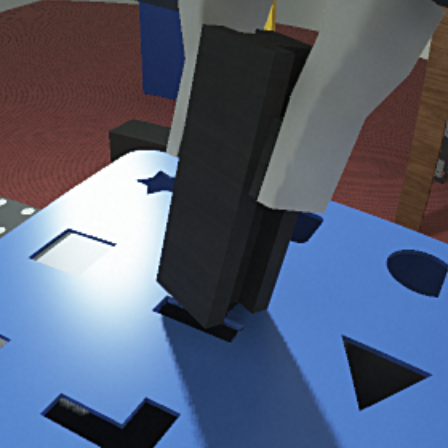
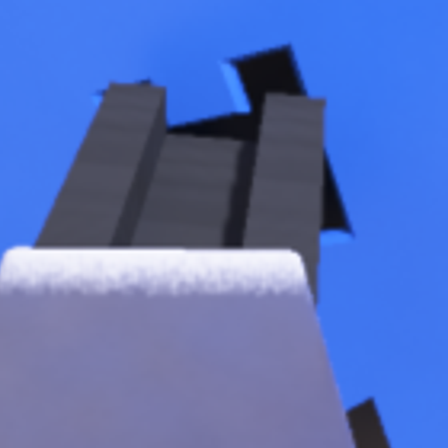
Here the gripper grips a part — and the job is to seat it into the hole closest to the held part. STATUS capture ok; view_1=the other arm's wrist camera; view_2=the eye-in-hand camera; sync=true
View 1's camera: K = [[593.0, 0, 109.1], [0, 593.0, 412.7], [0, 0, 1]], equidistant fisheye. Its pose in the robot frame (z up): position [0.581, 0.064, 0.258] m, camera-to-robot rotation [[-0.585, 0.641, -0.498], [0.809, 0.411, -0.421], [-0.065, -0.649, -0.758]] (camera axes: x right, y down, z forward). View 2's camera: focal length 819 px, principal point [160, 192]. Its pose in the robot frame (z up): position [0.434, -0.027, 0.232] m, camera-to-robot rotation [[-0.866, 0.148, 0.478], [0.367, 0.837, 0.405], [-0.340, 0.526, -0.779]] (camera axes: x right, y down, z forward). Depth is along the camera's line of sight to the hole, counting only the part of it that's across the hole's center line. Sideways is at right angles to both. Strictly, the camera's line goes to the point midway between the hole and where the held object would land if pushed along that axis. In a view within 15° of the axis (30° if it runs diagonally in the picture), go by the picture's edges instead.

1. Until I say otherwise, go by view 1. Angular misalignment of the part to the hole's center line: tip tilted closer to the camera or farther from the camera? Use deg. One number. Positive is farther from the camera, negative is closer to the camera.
-4

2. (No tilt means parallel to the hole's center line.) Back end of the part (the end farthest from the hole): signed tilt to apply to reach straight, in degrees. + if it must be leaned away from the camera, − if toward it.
-4°

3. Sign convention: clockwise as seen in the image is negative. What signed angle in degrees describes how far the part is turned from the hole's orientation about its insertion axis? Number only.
-23

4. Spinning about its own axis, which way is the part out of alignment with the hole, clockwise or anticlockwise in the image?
It's out clockwise.

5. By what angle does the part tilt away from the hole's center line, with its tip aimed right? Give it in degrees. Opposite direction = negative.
-9

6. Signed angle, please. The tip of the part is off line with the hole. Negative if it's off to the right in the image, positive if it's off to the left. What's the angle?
9°
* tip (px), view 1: [211, 294]
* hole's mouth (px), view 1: [212, 302]
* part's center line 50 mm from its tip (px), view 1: [256, 115]
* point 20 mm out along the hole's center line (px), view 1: [215, 238]
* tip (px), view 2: [213, 177]
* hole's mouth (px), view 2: [222, 166]
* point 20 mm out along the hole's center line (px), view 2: [159, 278]
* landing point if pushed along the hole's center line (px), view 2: [219, 166]
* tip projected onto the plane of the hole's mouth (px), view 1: [211, 302]
